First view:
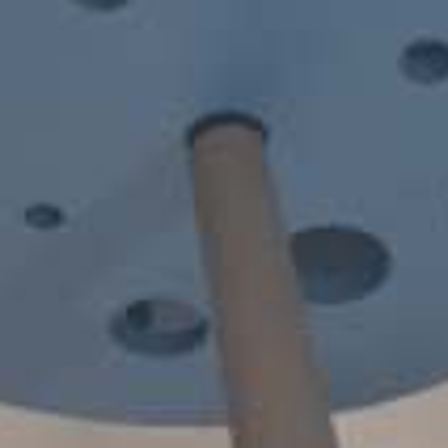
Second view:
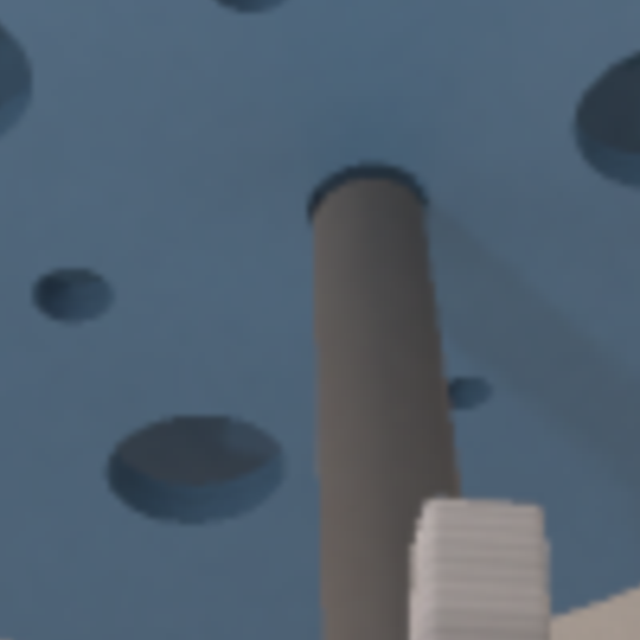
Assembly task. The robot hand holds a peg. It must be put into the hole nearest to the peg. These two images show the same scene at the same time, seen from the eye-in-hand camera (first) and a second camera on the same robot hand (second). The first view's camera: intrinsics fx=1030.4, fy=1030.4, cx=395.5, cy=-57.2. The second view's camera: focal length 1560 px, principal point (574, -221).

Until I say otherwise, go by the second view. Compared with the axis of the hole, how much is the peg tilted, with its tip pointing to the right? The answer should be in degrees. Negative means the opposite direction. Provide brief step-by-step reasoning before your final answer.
Tip at (369, 226)
30 mm back along its center line: (385, 432)
If it were straight, that would be at (373, 482)
The difference has a component of 12.6 px to the right
At about 11.38 px/mm, that's 12.6 / 11.38 = 1.1 mm
Its tail end leans asin(1.1 / 30) = 2° that way, so its tip points to the left
Answer: -2
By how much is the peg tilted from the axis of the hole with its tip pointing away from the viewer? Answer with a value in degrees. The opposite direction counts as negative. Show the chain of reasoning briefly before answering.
Tip at (369, 226)
30 mm back along its center line: (385, 432)
If it were straight, that would be at (373, 482)
The difference has a component of 42.9 px toward the viewer
At about 7.02 px/mm, that's 42.9 / 7.02 = 6.1 mm
Its tail end leans asin(6.1 / 30) = 12° that way, so its tip points away from the viewer
Answer: 12
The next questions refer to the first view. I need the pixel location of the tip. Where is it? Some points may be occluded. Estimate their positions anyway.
(226, 154)
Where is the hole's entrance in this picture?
(227, 142)
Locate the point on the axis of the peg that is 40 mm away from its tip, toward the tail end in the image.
(274, 392)
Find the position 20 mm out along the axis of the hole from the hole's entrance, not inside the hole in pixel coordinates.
(218, 248)
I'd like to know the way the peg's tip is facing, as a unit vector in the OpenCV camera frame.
[-0.27, -0.56, 0.79]
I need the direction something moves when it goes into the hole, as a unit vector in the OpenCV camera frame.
[-0.07, -0.57, 0.82]
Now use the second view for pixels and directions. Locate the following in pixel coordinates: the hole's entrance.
(369, 208)
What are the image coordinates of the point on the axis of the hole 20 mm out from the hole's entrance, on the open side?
(372, 365)
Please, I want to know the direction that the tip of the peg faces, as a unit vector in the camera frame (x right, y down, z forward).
[-0.17, -0.34, 0.92]
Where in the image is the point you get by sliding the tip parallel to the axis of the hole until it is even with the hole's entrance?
(368, 208)
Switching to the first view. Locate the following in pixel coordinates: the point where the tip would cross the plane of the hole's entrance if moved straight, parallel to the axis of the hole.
(227, 142)
